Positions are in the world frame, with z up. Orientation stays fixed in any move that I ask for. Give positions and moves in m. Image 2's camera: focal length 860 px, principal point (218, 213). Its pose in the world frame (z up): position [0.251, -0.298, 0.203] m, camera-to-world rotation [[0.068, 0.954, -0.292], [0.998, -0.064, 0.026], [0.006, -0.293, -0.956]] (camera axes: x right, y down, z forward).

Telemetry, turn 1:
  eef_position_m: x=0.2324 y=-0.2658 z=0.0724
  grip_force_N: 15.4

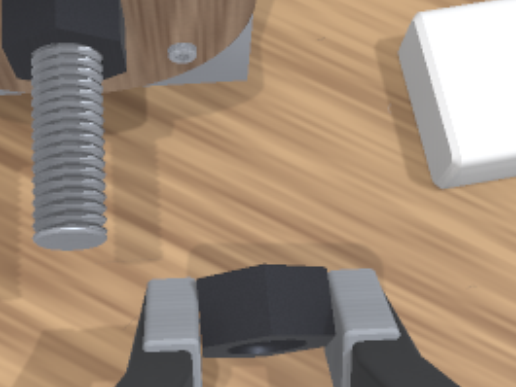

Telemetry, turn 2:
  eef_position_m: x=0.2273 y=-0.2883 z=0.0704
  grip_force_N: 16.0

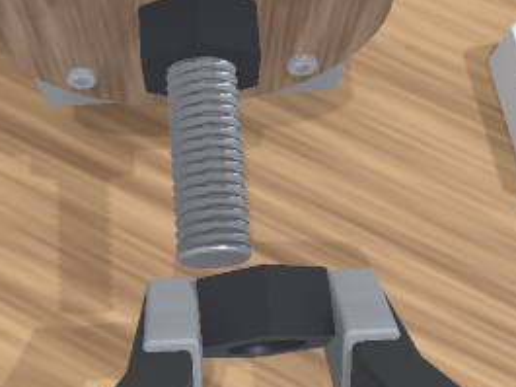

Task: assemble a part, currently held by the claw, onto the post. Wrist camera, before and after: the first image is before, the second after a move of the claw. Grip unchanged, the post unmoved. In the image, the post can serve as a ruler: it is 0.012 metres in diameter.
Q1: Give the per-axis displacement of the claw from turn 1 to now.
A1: x=-0.0051 y=-0.0225 z=-0.0020

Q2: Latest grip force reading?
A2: 16.0 N

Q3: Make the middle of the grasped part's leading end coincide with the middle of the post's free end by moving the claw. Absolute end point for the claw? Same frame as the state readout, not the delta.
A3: x=0.2234 y=-0.2949 z=0.0694

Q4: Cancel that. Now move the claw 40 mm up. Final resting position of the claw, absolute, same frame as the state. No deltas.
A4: x=0.2273 y=-0.2883 z=0.1104
